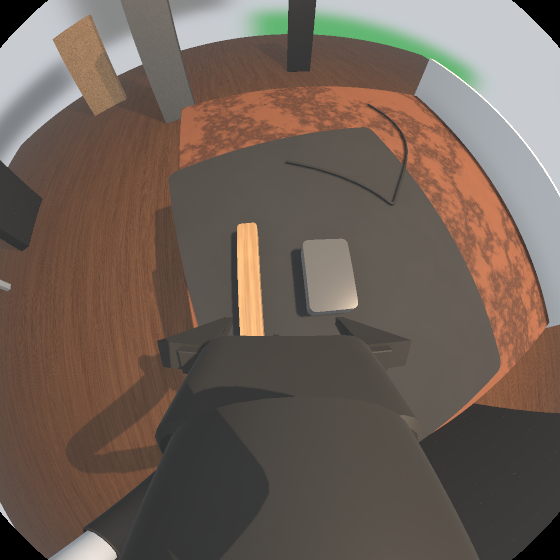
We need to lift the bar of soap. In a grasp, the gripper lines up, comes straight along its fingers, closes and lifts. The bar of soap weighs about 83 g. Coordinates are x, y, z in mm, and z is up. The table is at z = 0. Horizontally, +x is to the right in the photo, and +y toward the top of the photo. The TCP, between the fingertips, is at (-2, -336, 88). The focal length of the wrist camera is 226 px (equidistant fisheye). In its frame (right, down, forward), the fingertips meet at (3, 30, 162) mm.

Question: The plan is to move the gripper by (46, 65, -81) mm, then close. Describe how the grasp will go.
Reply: It's held firmly, and lifts cleanly.

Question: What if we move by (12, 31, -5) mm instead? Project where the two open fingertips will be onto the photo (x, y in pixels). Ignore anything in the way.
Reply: (251, 282) and (346, 282)

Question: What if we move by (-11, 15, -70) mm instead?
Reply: (235, 315) and (308, 315)

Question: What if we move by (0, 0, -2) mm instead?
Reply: (232, 321) and (334, 321)

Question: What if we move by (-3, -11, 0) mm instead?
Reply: (227, 335) and (331, 335)
